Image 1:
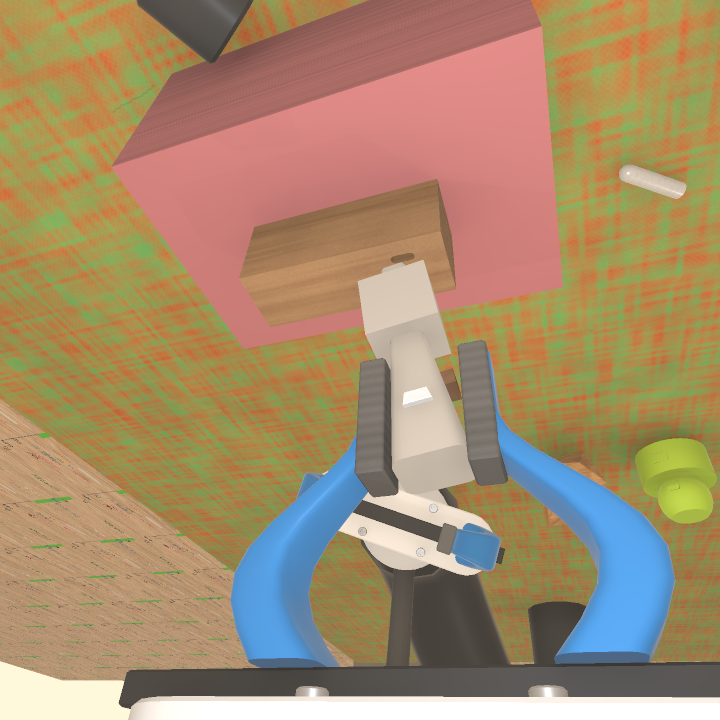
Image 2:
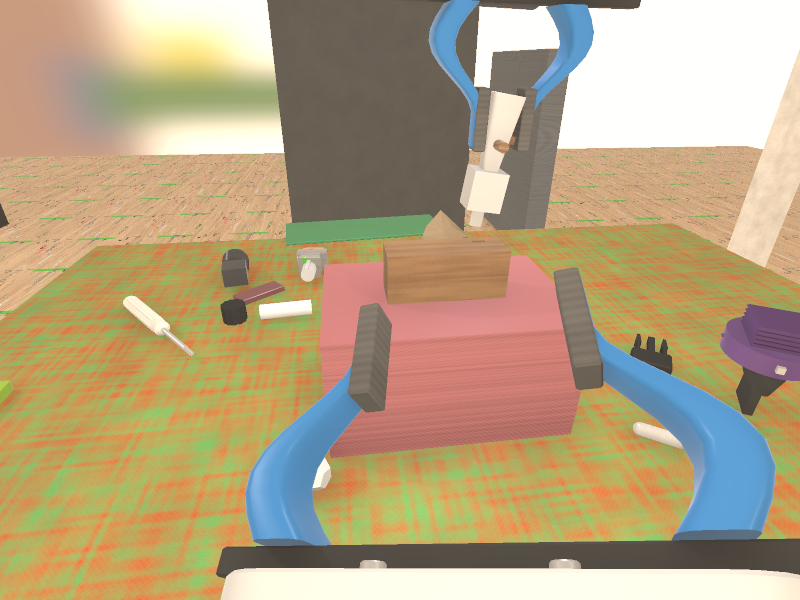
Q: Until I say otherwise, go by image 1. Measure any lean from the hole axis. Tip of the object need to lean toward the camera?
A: Yes

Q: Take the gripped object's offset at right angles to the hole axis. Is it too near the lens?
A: Yes

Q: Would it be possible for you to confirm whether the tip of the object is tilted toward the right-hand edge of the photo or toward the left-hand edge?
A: It is tilted toward the left-hand edge.

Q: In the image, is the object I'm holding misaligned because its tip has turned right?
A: No

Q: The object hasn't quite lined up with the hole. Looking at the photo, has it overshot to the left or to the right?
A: It has overshot to the left.

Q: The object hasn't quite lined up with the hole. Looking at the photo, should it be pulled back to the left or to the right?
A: It should be pulled back to the right.
